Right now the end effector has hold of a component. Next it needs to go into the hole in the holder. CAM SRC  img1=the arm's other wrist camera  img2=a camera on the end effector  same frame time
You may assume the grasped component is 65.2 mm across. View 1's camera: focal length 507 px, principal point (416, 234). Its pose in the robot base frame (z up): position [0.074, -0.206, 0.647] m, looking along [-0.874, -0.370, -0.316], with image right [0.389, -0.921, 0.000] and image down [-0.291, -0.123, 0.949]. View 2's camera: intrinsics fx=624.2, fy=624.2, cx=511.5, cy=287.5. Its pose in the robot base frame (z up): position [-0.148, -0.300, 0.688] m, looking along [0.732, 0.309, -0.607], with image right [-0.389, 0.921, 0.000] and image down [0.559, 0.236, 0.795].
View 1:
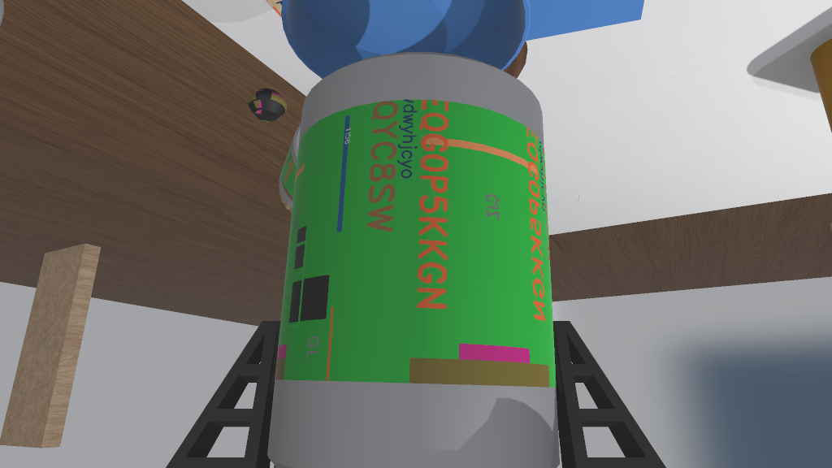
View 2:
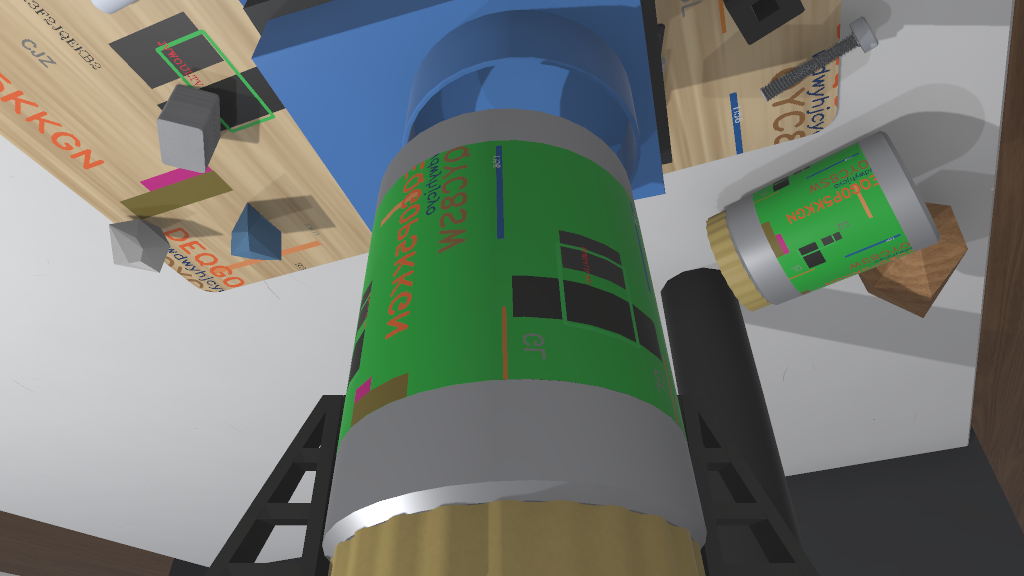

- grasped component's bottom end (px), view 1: (422, 120)
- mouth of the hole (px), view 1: (406, 35)
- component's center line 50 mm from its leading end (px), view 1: (417, 298)
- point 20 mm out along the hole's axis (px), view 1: (406, 96)
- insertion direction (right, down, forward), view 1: [0.00, -0.95, 0.32]
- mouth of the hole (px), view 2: (521, 164)
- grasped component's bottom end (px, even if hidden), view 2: (505, 210)
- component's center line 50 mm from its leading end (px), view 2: (510, 375)
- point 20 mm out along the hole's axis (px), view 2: (521, 213)
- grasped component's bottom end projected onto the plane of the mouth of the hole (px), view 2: (506, 149)
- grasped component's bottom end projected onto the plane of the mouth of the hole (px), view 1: (421, 48)
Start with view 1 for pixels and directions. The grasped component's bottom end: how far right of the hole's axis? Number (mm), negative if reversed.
4.4
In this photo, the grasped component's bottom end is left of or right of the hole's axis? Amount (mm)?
right, 4.4 mm
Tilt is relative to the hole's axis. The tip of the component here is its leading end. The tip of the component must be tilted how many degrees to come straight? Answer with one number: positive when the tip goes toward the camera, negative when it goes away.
-2°
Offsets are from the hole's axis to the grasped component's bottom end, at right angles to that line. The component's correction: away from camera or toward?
Toward the camera.
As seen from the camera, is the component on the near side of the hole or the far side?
far
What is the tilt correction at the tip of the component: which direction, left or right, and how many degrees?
Left, 2°
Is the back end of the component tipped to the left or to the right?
left
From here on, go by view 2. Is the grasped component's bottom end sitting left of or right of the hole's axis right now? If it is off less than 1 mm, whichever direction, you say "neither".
left
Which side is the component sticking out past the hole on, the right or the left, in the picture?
left
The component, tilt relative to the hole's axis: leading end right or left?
left
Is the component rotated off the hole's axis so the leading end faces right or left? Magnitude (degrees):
left, 2 deg
